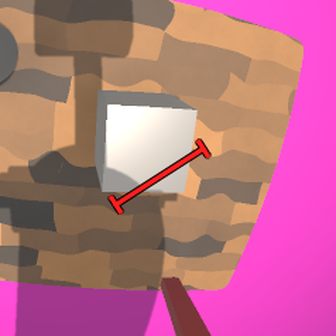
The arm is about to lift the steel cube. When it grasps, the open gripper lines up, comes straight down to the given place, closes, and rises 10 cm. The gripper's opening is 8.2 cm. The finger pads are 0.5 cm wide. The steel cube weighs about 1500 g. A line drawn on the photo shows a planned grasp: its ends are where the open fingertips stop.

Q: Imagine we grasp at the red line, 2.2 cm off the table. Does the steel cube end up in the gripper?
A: No
